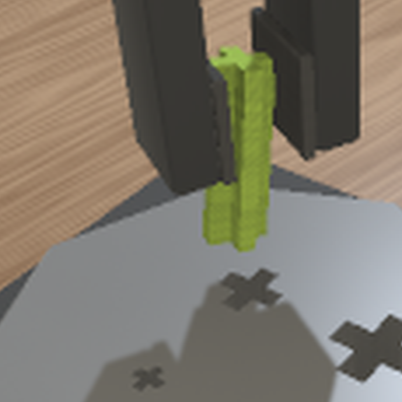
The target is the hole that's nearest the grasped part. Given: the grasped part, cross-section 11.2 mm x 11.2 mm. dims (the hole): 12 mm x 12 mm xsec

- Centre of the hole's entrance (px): (250, 288)
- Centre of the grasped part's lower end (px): (235, 236)
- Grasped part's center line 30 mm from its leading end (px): (240, 79)
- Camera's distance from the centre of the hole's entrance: 20.1 cm
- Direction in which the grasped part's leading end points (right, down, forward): [-0.05, 0.82, 0.56]

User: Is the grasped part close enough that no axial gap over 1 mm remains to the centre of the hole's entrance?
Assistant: No
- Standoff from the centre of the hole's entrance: 8.8 mm
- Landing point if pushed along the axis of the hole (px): (239, 273)

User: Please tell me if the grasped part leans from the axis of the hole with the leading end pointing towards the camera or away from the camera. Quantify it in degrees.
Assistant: Towards, 7.6°

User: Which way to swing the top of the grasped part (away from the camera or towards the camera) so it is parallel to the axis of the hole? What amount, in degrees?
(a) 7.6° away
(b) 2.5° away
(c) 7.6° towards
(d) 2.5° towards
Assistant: c

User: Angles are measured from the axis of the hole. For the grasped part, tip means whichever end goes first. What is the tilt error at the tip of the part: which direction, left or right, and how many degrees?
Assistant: Left, 6.7°

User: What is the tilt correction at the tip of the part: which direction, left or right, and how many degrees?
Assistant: Right, 6.7°

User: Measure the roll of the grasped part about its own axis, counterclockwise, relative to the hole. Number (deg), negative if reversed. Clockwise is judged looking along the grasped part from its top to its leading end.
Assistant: -27.8

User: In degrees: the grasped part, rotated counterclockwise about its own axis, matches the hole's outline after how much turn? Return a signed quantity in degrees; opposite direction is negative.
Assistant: +27.8

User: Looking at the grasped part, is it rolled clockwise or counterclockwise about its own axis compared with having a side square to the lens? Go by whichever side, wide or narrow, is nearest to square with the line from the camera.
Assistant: Counterclockwise

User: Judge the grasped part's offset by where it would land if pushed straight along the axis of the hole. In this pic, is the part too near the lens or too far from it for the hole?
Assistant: Too far

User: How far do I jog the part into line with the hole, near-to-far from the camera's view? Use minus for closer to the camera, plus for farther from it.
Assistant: -4.8 mm
